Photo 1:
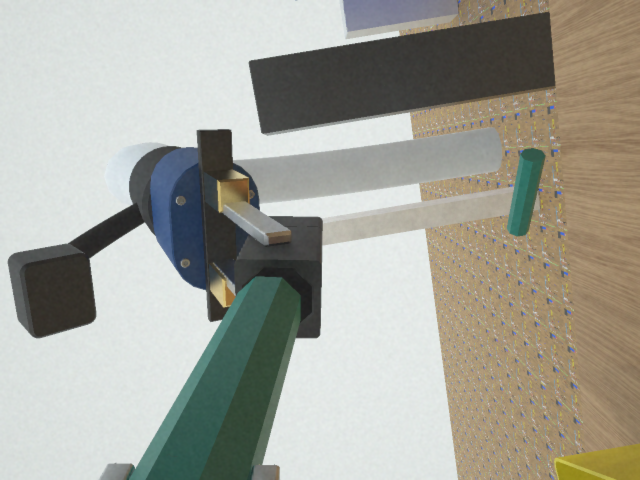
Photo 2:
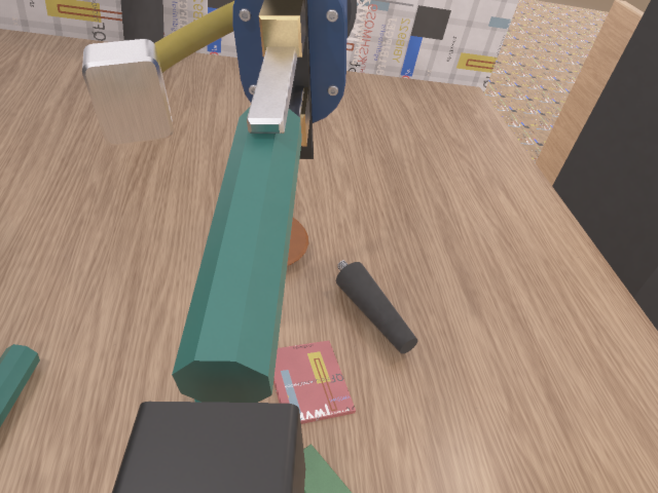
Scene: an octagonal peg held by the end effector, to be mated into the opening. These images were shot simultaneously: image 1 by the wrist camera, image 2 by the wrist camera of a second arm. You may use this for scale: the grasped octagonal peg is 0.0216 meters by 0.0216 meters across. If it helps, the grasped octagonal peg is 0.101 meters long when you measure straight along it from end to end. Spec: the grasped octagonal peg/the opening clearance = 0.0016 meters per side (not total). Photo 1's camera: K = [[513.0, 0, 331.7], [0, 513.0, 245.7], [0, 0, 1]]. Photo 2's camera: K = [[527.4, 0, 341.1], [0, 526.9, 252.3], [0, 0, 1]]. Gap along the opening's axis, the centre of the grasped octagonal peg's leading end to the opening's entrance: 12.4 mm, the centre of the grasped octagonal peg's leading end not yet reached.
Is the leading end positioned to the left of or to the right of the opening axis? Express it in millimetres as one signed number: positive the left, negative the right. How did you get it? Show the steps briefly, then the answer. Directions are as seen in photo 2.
Leading end at (223, 385), opening at (229, 440)
Gap along the axis ≈ 12.4 mm
Pushed straight in, it lands at (213, 436)
Its miss has a component of 17.1 px to the left
Scale that way ≈ 4.75 px/mm
Offset = 17.1 / 4.75 = 3.6 mm
Final answer: 3.6
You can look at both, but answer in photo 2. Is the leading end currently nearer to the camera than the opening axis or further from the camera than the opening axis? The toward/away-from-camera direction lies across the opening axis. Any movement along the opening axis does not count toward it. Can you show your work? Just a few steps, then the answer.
Photo 2: leading end at (223, 385), opening at (229, 440)
Photo 1: leading end at (269, 306), opening at (278, 300)
Let g be the gap along the axis, d the offset away from photo 2's camera, and s the offset to the right in photo 2
s ≈ -3.6 mm
In photo 2 it looks 11.6 mm out along the axis: 0.9 g - 0.43 d - 0.01 s = 11.6
In photo 1 it looks -2.5 mm across the axis (right is positive): 0.9 d + 0.43 s = -2.5
Solving: g = 12.3 mm, d = -1.1 mm
Final answer: nearer
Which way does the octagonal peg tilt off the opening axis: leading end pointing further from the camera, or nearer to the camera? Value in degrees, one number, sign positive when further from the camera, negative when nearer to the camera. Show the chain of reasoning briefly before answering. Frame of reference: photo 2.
Leading end at (223, 385)
50 mm back along its center line: (252, 229)
If it were straight, that would be at (252, 238)
The difference has a component of 8.6 px nearer to the camera
At about 2.47 px/mm, that's 8.6 / 2.47 = 3.5 mm
Its tail end leans asin(3.5 / 50) = 4° that way, so its leading end points further from the camera
Final answer: 4
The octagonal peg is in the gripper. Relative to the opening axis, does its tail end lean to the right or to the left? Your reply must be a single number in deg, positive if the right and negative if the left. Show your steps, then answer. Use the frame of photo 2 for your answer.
Leading end at (223, 385)
50 mm back along its center line: (252, 229)
If it were straight, that would be at (252, 238)
The difference has a component of 2.0 px to the left
At about 3.44 px/mm, that's 2.0 / 3.44 = 0.6 mm
Its tail end leans asin(0.6 / 50) = 1° that way, so its leading end points to the right
Final answer: -1
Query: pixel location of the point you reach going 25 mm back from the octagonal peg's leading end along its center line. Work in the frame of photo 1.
(254, 341)
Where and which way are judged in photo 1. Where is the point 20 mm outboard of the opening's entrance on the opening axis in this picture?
(272, 324)
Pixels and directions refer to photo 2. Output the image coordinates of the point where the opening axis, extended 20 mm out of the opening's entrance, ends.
(243, 362)
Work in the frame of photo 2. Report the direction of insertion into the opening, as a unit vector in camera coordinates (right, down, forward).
[-0.01, 0.69, -0.72]
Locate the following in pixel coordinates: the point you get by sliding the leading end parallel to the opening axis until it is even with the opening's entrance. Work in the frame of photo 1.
(273, 291)
